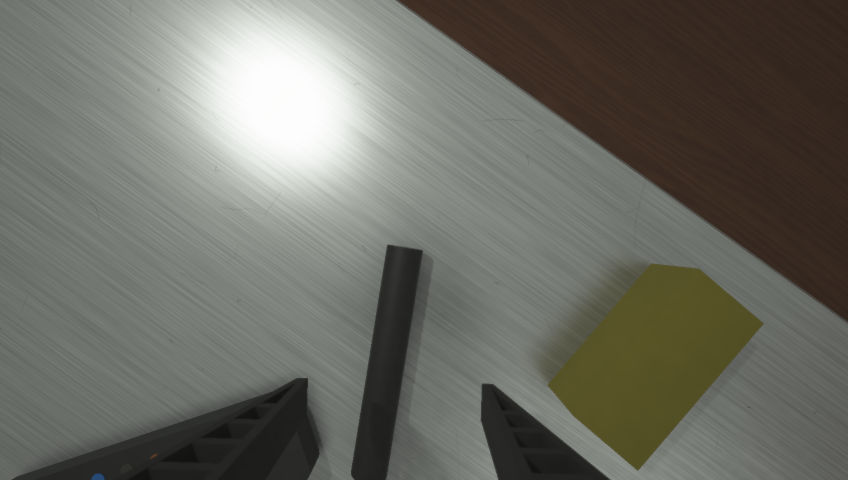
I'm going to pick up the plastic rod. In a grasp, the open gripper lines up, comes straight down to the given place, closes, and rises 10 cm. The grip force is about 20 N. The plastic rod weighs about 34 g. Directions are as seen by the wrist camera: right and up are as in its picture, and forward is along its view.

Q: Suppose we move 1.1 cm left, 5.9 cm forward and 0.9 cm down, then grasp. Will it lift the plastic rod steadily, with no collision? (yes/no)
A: yes

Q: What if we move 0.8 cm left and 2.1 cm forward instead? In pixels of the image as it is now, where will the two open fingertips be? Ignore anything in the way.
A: (304, 378) and (457, 382)

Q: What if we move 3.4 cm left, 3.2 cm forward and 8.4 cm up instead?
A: (256, 192) and (400, 196)

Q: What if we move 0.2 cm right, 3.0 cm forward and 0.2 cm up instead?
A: (330, 366) and (476, 370)

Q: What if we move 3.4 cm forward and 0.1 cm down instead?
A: (328, 371) and (470, 375)

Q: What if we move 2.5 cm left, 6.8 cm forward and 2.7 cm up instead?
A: (298, 301) and (418, 305)

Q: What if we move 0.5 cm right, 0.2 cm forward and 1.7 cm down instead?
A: (322, 436) and (493, 441)
